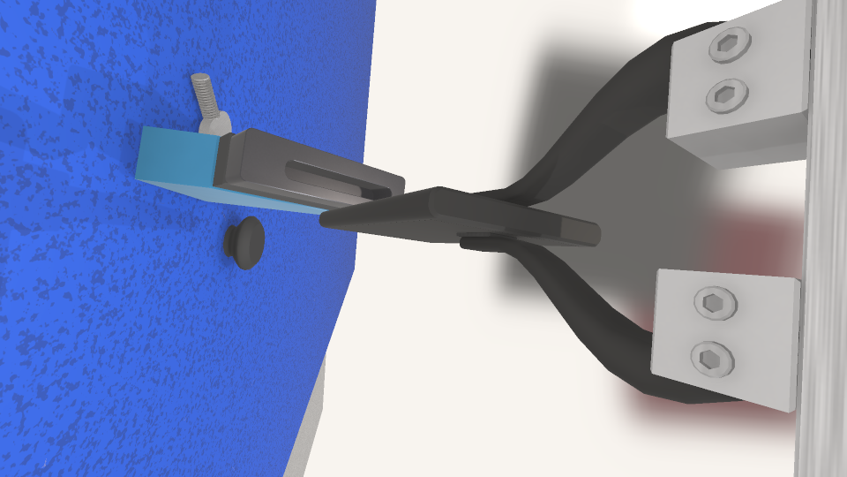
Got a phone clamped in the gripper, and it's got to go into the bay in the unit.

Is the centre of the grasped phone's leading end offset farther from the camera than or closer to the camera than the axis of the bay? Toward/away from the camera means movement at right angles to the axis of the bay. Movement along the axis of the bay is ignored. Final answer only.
farther
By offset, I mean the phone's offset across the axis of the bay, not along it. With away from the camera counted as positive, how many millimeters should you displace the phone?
-5.4 mm
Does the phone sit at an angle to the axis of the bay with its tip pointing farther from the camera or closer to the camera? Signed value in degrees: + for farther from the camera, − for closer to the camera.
15
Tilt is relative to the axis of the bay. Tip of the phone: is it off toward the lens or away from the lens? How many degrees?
Away from the lens, 15°
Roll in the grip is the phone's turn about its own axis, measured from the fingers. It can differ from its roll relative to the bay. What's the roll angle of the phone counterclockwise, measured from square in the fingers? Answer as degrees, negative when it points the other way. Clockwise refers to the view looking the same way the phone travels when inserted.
0
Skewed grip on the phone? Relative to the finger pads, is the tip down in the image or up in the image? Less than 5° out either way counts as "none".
none
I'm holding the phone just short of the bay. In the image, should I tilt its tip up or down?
Up
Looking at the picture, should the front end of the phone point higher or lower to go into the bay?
higher
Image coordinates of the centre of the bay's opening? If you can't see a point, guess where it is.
(344, 183)
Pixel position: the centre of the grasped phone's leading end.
(381, 228)
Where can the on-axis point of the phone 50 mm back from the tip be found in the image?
(435, 225)
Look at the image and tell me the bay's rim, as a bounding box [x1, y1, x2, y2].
[286, 161, 390, 202]
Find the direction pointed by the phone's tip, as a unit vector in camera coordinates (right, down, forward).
[-0.50, 0.00, 0.86]
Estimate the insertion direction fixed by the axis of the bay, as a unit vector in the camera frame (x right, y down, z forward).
[-0.71, -0.03, 0.70]
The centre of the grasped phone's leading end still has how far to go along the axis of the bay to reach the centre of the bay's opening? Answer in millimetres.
21.4 mm
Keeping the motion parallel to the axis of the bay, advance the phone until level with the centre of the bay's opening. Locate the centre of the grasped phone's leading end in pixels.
(356, 227)
